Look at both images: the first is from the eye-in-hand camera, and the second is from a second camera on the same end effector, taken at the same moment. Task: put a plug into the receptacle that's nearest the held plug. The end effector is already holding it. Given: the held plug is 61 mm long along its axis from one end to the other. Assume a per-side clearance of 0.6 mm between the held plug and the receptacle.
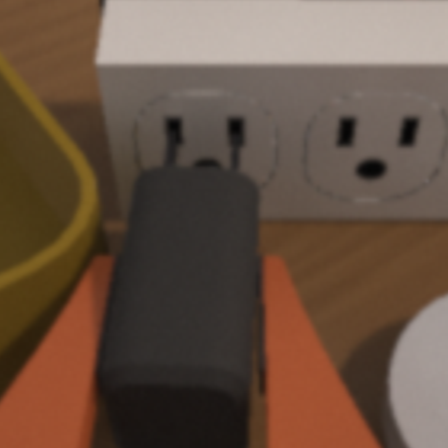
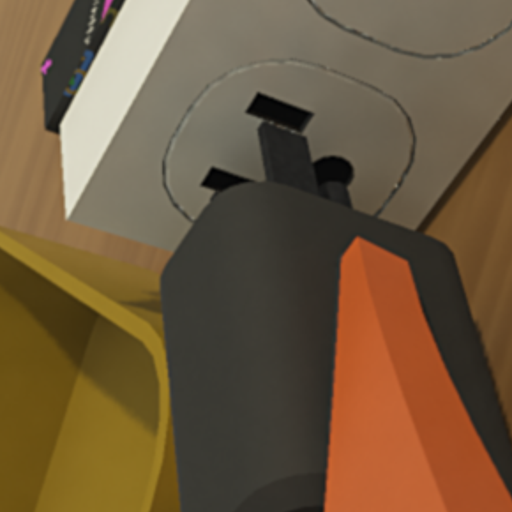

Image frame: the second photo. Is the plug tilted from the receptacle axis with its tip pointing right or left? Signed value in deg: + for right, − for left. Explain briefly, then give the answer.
Tip at (292, 179)
30 mm back along its center line: (325, 352)
If it were straight, that would be at (332, 344)
The difference has a component of 8.2 px left
At about 8.75 px/mm, that's 8.2 / 8.75 = 0.9 mm
Its back end leans asin(0.9 / 30) = 2° that way, so its tip points right
Answer: +2
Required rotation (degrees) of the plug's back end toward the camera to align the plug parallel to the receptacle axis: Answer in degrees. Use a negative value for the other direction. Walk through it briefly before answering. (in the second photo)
Tip at (292, 179)
30 mm back along its center line: (325, 352)
If it were straight, that would be at (332, 344)
The difference has a component of 6.4 px away from the camera
At about 5.95 px/mm, that's 6.4 / 5.95 = 1.1 mm
Its back end leans asin(1.1 / 30) = 2° that way, so its tip points toward the camera
Answer: +2
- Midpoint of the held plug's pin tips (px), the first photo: (205, 160)
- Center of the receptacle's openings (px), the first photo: (206, 149)
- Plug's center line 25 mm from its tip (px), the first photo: (195, 257)
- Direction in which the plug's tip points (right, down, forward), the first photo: [0.04, -0.79, 0.61]
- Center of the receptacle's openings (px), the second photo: (291, 162)
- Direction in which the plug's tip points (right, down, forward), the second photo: [-0.19, -0.73, 0.66]
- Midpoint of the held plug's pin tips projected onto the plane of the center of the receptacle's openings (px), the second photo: (287, 161)
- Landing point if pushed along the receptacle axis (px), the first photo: (205, 148)
